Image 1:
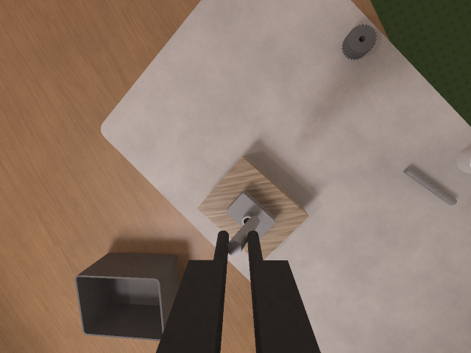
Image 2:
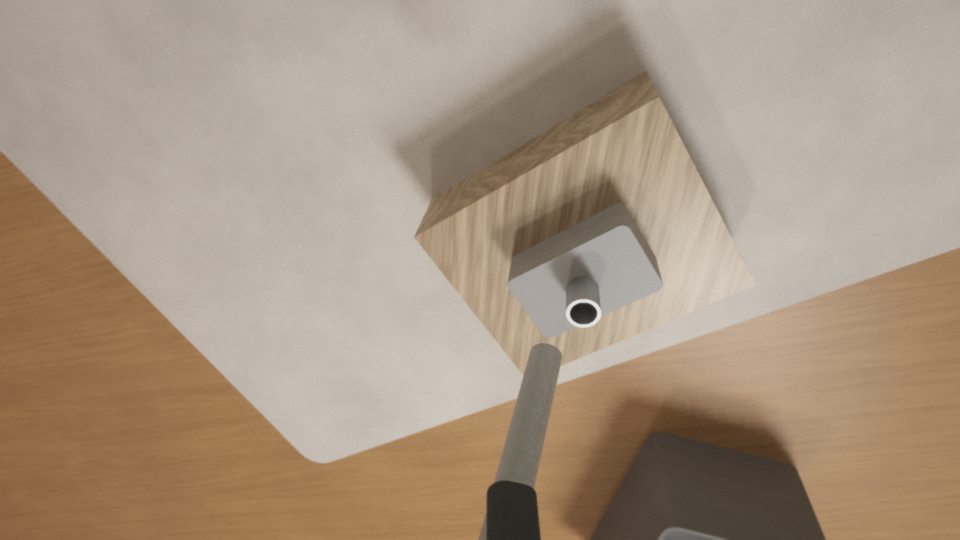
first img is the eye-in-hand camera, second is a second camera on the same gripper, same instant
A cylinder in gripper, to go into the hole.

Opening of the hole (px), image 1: (248, 221)
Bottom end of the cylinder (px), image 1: (254, 221)
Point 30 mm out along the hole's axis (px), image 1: (246, 232)
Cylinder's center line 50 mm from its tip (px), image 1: (241, 237)
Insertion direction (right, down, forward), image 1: [0.12, -0.15, 0.98]
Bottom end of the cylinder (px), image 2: (546, 354)
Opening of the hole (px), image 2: (583, 313)
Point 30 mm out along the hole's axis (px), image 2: (585, 368)
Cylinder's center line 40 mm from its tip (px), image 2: (517, 470)
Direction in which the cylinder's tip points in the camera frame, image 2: [0.25, -0.61, 0.75]
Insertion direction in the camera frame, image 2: [0.12, -0.53, 0.84]
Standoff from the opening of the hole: 39.2 mm
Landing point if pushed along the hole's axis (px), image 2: (549, 283)
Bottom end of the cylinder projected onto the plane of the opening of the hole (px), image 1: (255, 208)
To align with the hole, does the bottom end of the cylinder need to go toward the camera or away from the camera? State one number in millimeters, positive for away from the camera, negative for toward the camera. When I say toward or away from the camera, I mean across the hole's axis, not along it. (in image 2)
12.9
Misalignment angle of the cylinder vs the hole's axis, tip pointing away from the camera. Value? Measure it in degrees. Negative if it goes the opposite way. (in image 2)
-6
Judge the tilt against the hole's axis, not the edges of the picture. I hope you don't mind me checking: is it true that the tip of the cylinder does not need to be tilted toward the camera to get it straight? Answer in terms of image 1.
No
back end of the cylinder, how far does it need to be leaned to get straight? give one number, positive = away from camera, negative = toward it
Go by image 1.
+5°
